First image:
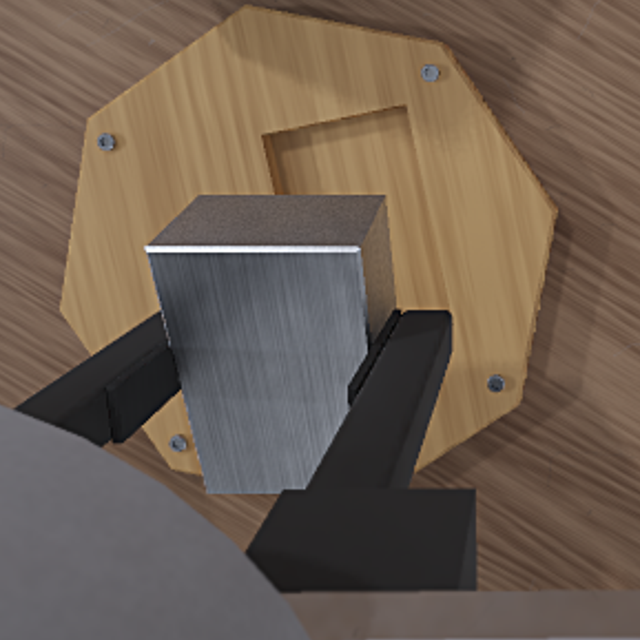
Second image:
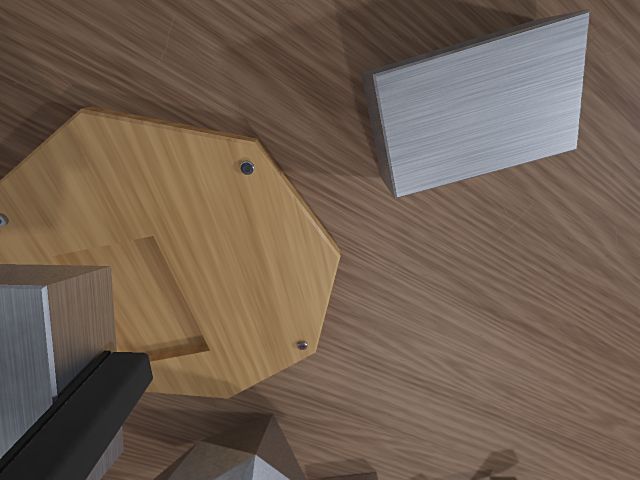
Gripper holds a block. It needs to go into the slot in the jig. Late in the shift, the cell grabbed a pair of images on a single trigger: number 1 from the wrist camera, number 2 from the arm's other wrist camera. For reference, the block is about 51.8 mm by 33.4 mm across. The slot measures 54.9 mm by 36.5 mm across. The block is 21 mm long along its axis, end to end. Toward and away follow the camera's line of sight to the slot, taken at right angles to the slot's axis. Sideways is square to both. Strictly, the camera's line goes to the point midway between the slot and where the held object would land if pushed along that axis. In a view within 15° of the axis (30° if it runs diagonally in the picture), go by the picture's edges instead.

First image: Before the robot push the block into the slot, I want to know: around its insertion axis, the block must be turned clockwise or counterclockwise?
Counterclockwise
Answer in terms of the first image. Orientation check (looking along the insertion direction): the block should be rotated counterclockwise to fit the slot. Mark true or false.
True
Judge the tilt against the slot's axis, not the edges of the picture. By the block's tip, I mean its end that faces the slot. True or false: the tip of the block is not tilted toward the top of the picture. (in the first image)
False
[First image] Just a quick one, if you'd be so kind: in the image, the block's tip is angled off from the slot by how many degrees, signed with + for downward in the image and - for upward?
-20.2°
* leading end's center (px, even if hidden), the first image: (312, 313)
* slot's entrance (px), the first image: (357, 230)
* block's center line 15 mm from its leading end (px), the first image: (287, 361)
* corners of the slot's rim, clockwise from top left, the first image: (261, 134), (406, 104), (453, 325), (310, 352)
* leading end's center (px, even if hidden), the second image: (56, 359)
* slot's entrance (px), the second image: (138, 308)
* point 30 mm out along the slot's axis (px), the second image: (95, 371)
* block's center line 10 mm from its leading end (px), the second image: (22, 379)
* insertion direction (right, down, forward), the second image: [-0.05, -0.47, 0.88]
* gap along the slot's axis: 36.4 mm
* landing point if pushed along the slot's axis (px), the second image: (122, 281)
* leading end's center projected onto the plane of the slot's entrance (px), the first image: (369, 279)
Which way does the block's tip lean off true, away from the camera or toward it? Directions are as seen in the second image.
Away
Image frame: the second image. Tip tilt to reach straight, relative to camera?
13.7° toward the camera.
